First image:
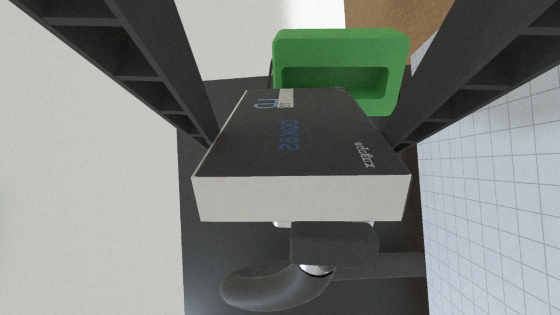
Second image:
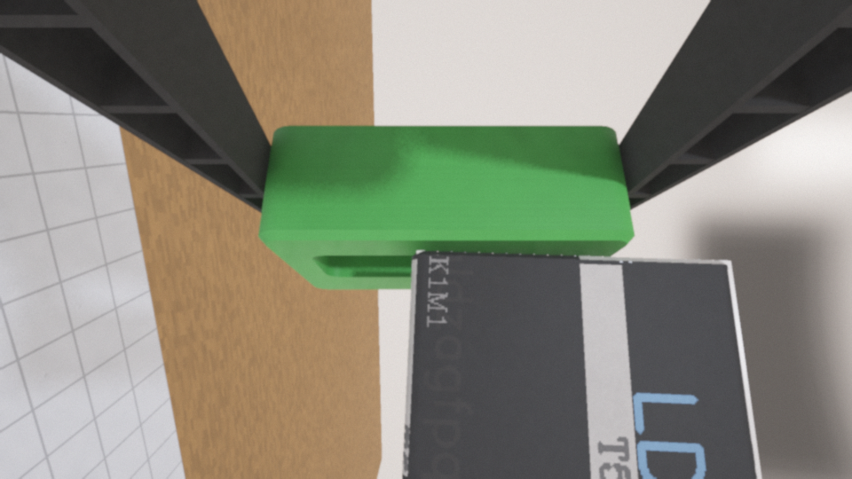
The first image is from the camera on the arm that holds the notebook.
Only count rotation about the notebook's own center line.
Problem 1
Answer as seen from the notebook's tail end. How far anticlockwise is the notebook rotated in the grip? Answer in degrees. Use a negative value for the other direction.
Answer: 3

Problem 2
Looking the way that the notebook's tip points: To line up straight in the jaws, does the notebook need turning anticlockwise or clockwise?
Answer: clockwise
